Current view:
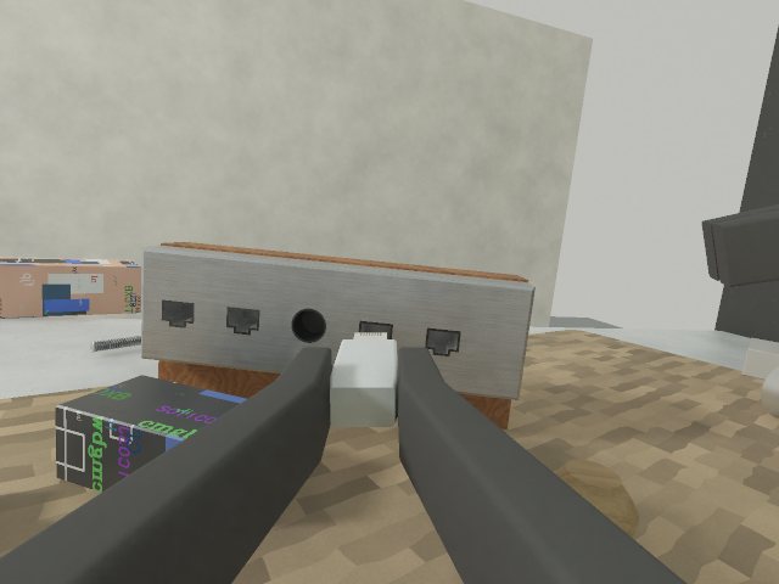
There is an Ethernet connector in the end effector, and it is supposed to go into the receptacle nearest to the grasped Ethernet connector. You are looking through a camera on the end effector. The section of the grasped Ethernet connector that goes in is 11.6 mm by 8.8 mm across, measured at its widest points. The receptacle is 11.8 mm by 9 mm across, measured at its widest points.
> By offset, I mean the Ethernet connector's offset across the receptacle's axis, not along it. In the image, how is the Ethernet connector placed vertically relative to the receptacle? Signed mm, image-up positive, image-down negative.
+1.6 mm
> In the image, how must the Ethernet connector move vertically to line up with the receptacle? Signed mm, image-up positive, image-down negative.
-1.6 mm
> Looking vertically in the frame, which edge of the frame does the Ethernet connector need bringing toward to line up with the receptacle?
The bottom edge
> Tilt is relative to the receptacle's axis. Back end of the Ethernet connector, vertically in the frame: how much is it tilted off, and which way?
4°, down
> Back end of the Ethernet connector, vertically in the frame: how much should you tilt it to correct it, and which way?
4°, up
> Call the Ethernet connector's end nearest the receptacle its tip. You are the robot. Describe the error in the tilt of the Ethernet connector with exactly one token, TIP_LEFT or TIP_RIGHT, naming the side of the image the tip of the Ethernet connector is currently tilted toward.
TIP_LEFT
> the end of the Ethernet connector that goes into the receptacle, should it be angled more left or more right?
right
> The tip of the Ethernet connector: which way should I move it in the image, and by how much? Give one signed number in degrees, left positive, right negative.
-3°
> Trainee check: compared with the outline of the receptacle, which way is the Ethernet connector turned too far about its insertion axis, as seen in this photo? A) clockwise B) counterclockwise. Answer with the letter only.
B
